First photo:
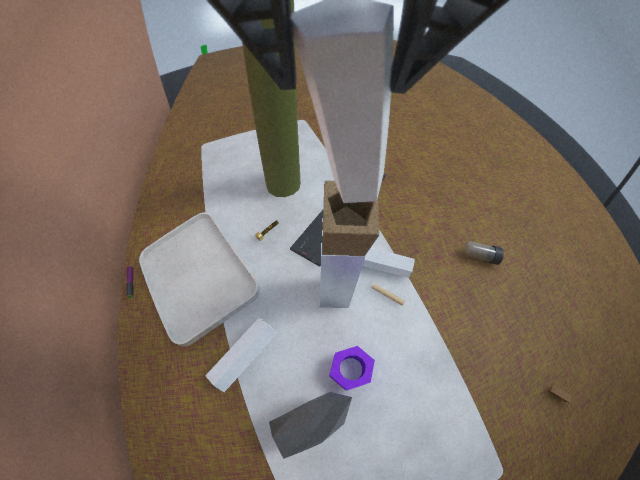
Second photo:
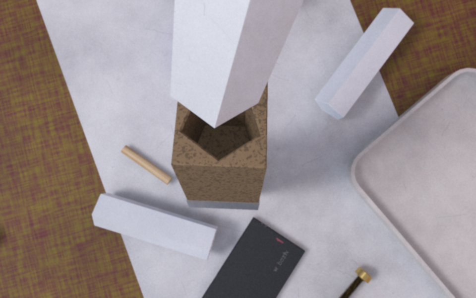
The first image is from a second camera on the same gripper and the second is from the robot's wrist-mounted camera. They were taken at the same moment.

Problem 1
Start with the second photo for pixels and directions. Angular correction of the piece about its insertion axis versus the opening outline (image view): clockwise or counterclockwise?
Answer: clockwise

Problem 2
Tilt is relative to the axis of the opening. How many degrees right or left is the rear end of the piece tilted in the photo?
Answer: 10° right.

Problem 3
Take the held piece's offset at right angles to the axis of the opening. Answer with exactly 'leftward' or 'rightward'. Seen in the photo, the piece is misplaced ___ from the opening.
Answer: leftward

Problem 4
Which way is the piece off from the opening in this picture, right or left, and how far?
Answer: Left, 1 mm

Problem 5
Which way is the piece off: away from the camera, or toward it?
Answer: toward

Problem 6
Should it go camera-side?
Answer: No.

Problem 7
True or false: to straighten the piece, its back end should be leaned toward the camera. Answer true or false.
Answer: true

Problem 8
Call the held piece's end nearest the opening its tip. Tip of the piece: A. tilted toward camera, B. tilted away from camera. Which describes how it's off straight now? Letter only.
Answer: A
